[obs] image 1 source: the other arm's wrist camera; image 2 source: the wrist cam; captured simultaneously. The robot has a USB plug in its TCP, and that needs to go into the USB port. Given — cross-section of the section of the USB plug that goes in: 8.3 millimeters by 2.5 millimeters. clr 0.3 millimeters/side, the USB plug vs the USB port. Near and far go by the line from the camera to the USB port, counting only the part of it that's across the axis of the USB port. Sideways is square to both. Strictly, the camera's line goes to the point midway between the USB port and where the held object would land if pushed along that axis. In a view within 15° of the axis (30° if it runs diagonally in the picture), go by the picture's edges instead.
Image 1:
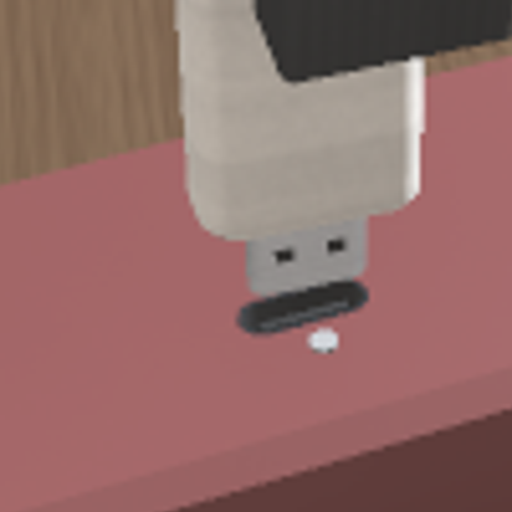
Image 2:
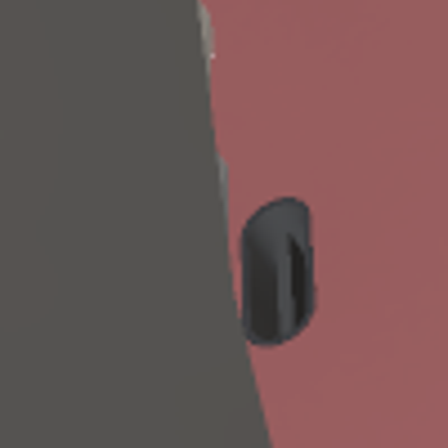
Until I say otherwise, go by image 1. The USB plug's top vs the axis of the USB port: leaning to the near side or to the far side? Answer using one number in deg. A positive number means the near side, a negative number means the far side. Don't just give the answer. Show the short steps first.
Tip at [306, 278]
10 mm back along its center line: [303, 158]
If it were straight, that would be at [298, 161]
The difference has a component of 1.9 px to the far side
At about 9.04 px/mm, that's 1.9 / 9.04 = 0.2 mm
Its top leans asin(0.2 / 10) = 1° that way, so its tip points to the near side
Answer: -1
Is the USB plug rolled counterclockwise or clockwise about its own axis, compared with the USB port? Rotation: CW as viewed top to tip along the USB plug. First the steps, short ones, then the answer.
Across its tip, its midline runs from [249, 290] to [363, 266]
Matched to the USB port, that would run from [250, 292] to [362, 264]
So it's rolled about 3° clockwise
Answer: Clockwise
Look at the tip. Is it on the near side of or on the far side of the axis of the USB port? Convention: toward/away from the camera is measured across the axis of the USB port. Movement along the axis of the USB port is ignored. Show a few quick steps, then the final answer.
Image 1: tip at [306, 278], USB port at [303, 306]
Image 2: tip at [207, 227], USB port at [277, 270]
Let g be the gap along the axis, d the offset away from image 1's camera, and s the offset to the right in image 1
s ≈ 0.4 mm
In image 1 it looks 1.9 mm out along the axis: 0.76 g + 0.65 d = 1.9
In image 2 it looks 3.7 mm out along the axis: 0.76 g - 0.41 d - 0.5 s = 3.7
Solving: g = 4.1 mm, d = -1.9 mm
Answer: Near side
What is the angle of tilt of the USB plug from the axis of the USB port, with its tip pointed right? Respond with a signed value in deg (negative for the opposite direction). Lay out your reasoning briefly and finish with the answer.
Tip at [306, 278]
10 mm back along its center line: [303, 158]
If it were straight, that would be at [298, 161]
The difference has a component of 5.2 px right
At about 15.24 px/mm, that's 5.2 / 15.24 = 0.3 mm
Its top leans asin(0.3 / 10) = 2° that way, so its tip points left
Answer: -2
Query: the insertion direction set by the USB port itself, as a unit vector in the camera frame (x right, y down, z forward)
[-0.01, 0.74, 0.67]
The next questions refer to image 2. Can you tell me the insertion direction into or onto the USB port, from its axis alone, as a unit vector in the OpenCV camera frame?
[0.43, 0.78, 0.46]
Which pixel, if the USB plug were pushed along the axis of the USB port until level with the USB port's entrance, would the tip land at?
[243, 281]
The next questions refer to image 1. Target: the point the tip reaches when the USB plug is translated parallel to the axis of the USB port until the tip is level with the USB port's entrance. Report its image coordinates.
[309, 323]
